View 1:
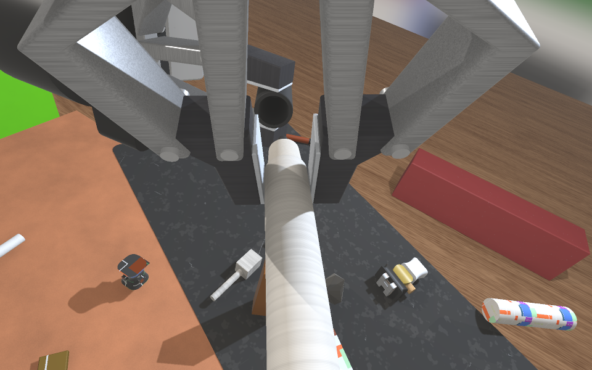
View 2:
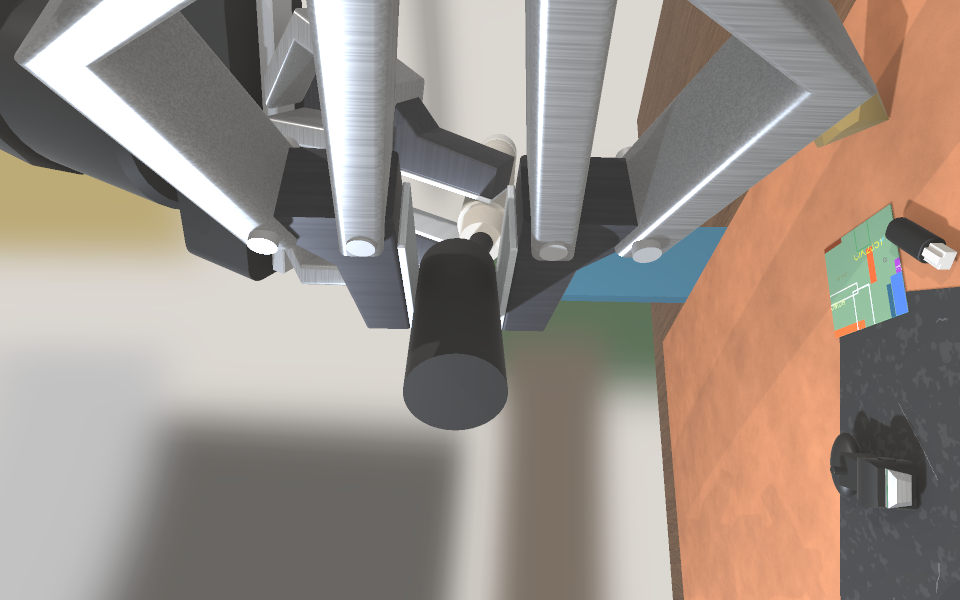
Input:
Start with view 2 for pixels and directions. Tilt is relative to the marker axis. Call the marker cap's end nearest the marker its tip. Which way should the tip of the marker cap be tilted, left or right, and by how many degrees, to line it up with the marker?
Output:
Right, 7 degrees

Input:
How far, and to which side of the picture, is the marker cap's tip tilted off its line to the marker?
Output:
7° to the left

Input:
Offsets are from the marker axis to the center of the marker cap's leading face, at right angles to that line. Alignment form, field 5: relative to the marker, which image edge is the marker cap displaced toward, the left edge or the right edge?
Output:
Left edge

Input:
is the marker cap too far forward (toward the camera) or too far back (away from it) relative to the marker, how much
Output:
too far forward, 3.1 mm

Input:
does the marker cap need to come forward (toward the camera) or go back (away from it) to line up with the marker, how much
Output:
back, 3.1 mm

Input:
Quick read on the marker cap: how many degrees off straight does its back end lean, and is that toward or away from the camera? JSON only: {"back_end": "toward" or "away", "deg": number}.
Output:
{"back_end": "away", "deg": 3}

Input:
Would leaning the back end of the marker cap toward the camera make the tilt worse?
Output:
No
